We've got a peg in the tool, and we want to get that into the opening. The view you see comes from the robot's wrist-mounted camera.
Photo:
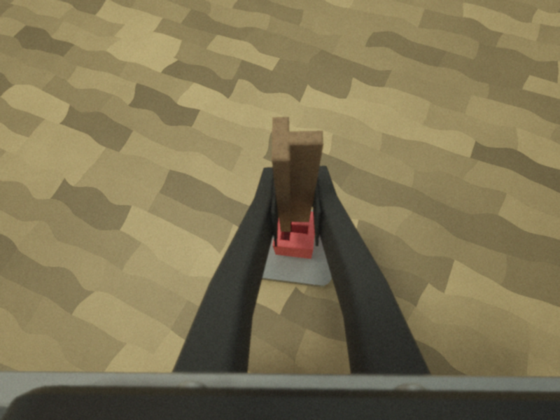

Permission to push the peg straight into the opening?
No. Turn the peg 7 degrees clockwise, as seen from its top. Then slide it straight in.
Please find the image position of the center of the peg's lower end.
(294, 218)
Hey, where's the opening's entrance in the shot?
(294, 228)
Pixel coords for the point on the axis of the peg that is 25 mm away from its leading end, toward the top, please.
(295, 196)
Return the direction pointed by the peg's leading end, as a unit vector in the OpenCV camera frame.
[0.04, 0.34, 0.94]
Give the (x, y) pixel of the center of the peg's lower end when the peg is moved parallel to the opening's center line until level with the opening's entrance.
(295, 228)
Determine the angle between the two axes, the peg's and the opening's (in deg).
1
